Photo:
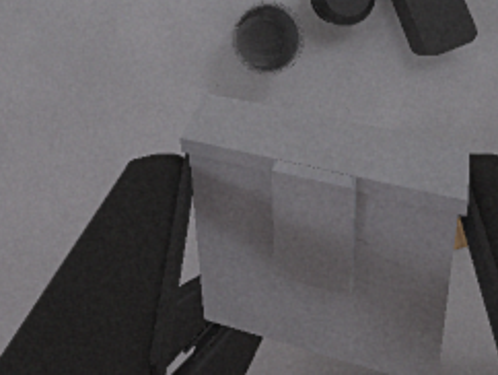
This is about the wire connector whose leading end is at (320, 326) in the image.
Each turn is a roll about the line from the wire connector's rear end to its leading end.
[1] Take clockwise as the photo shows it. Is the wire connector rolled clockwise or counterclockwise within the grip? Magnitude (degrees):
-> Clockwise, 16°
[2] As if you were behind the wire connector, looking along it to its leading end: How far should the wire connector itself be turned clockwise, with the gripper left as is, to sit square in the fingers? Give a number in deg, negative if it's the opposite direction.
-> -16
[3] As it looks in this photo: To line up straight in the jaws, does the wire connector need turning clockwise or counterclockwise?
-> Counterclockwise
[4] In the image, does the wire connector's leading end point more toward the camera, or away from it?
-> Away
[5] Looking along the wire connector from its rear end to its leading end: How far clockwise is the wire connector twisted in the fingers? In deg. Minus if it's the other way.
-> 16
